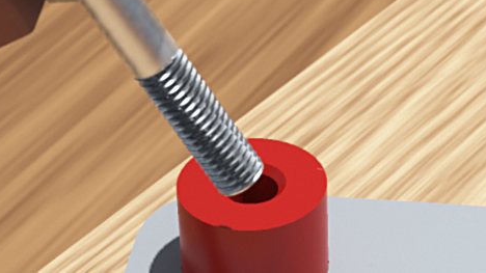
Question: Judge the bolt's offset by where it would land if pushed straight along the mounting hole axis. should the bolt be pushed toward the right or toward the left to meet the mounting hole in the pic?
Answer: toward the right
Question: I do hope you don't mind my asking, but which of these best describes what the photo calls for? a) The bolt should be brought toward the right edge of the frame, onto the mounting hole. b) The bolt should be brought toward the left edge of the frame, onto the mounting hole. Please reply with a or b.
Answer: a
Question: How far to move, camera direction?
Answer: 10.0 mm away from the camera.
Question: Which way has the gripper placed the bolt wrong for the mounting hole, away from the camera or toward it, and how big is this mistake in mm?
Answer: Toward the camera, 10.0 mm.
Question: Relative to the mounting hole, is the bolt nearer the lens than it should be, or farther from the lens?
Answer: Nearer
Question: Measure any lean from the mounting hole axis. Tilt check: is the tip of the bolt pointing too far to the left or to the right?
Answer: right
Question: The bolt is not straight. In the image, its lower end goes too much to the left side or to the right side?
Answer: right
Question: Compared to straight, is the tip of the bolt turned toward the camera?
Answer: Yes
